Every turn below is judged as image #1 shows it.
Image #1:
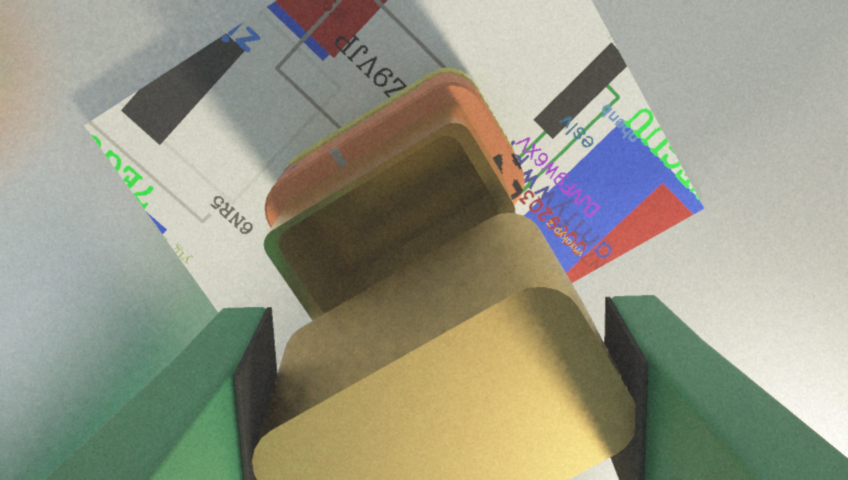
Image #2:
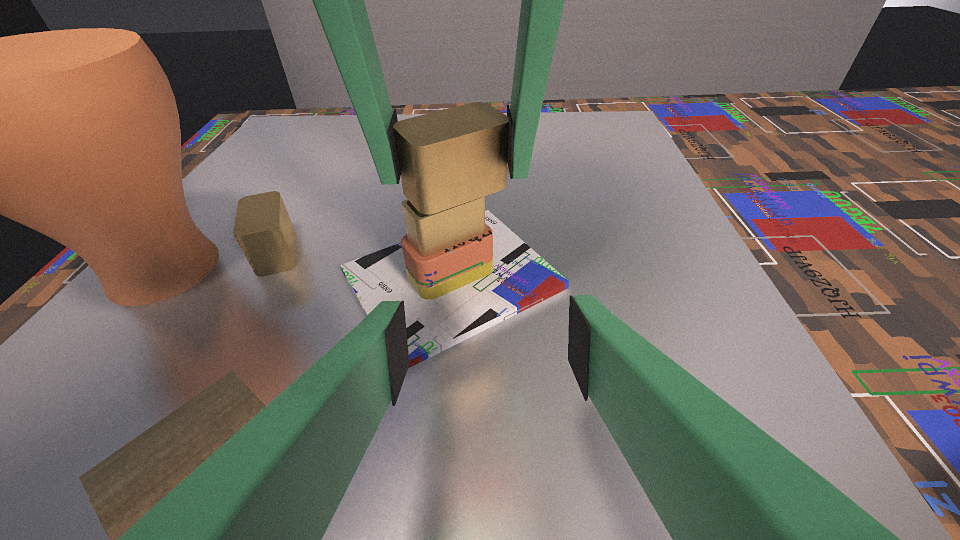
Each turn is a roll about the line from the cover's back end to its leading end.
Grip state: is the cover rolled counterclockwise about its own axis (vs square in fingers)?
yes
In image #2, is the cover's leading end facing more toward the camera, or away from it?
away
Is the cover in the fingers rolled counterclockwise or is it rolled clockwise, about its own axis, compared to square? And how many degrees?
counterclockwise, 29 degrees
